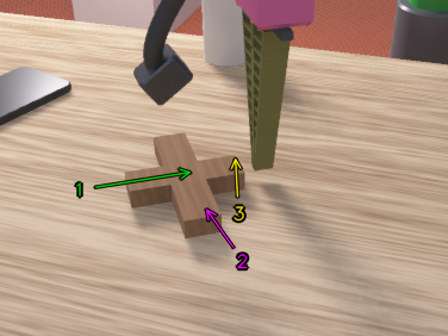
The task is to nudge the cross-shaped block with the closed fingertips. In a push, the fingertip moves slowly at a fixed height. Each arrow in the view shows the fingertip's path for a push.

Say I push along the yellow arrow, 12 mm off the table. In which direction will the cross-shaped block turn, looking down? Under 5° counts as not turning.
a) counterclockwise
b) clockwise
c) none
a
